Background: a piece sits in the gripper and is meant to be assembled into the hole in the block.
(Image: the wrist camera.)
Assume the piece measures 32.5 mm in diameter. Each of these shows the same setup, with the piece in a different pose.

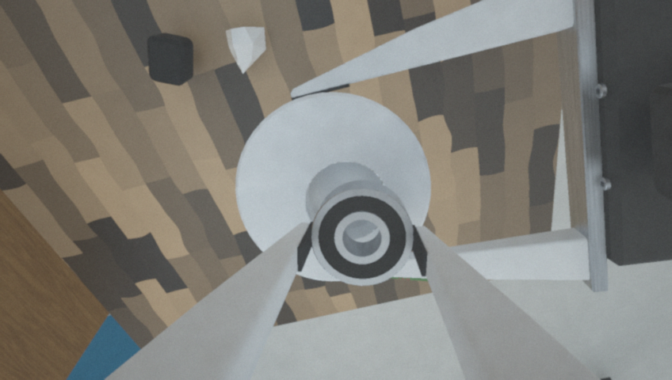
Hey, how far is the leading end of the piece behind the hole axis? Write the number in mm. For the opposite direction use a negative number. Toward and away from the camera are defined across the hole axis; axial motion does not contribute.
3.5
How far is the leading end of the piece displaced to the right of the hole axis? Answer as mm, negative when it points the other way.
5.1
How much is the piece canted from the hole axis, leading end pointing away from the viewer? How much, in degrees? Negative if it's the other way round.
3
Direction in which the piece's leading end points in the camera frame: [0.06, -0.21, 0.98]

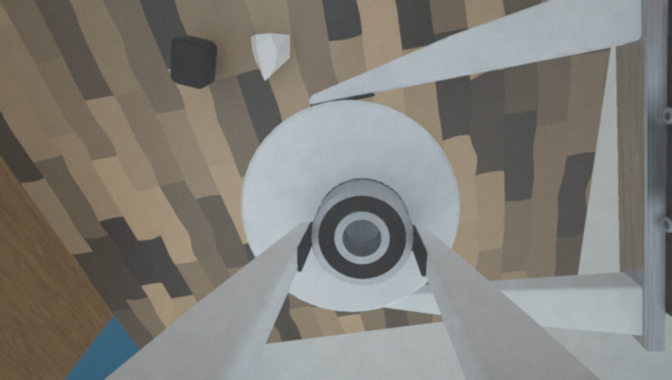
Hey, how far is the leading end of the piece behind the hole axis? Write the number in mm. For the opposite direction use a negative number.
0.0
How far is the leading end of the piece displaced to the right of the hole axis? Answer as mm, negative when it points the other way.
0.0
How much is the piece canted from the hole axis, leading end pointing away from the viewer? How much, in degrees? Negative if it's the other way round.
0
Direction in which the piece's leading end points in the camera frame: [0.06, -0.21, 0.98]

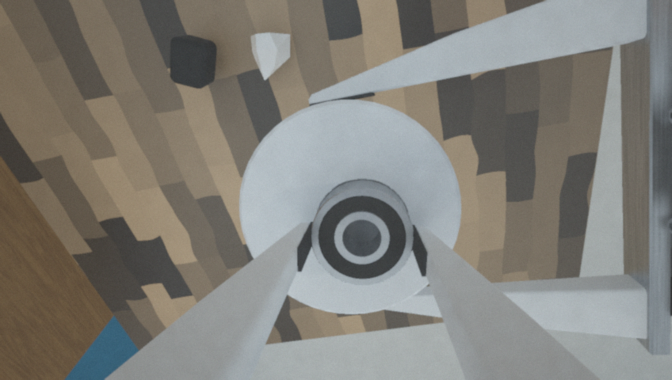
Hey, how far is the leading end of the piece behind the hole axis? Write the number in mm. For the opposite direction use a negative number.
0.1
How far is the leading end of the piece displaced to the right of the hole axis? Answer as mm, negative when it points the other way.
0.0
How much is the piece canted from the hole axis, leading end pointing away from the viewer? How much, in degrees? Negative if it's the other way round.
0
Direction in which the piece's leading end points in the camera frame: [0.07, -0.21, 0.98]

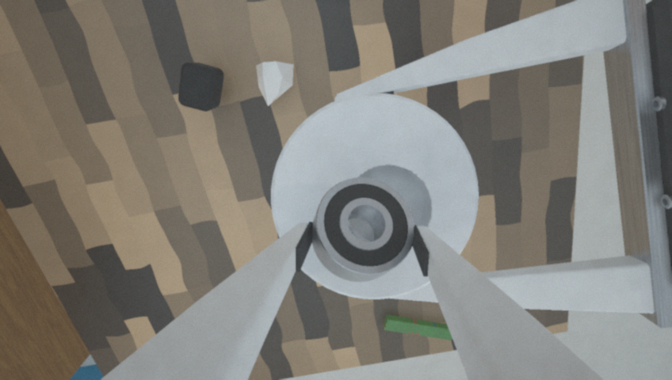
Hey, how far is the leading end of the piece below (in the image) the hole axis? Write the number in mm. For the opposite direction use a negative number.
8.1
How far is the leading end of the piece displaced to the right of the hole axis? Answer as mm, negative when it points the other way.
-11.9
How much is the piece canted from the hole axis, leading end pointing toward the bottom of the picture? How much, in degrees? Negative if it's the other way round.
29
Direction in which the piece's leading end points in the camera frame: [-0.20, 0.41, 0.89]

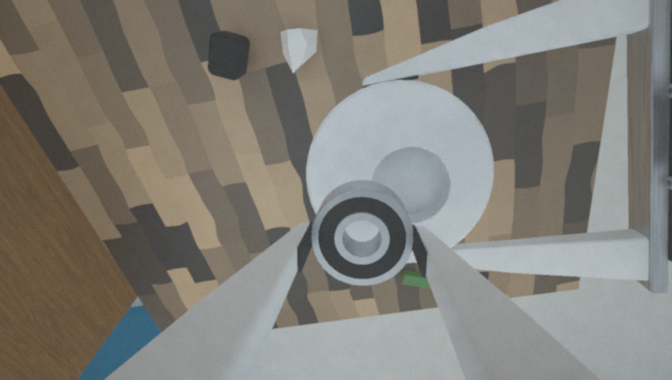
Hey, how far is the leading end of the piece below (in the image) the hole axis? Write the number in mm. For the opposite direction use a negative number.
8.6
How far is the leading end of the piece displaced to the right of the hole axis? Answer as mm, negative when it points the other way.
-20.0
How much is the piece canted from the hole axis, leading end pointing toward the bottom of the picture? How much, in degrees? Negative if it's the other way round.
-2
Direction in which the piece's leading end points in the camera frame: [0.06, -0.24, 0.97]

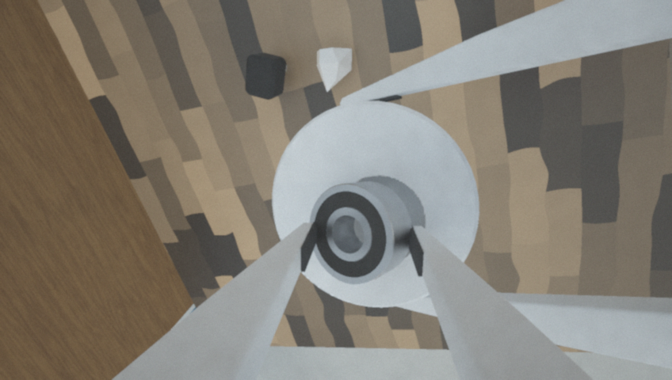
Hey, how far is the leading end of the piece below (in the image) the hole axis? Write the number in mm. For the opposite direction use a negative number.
1.0
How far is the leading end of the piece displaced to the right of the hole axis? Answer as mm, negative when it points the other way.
-2.3
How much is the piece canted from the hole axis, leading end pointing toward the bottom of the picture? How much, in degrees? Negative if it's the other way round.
4
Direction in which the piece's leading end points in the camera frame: [0.57, -0.07, 0.82]

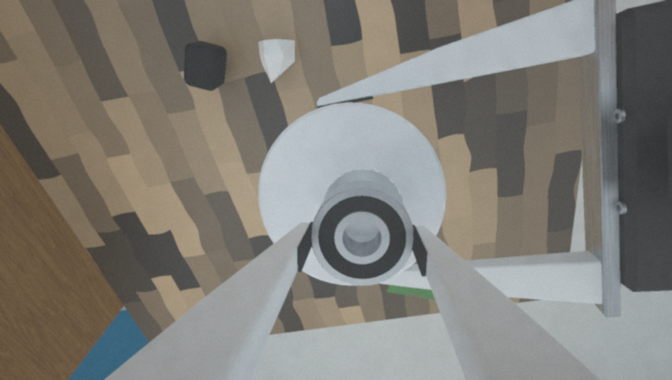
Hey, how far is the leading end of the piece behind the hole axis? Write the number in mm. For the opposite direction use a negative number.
0.0
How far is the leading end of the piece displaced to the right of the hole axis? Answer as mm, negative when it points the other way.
0.0
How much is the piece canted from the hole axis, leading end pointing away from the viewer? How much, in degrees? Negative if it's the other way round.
0
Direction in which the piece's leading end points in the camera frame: [0.06, -0.21, 0.98]

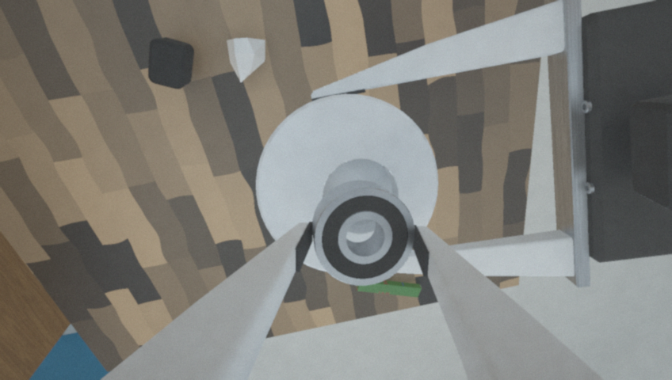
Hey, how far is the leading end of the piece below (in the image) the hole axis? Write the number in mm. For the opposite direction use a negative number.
4.2
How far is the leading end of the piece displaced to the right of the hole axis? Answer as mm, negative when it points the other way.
-4.4
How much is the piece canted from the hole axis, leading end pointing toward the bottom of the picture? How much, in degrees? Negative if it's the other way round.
-1
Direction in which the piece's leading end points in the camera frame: [-0.13, -0.20, 0.97]
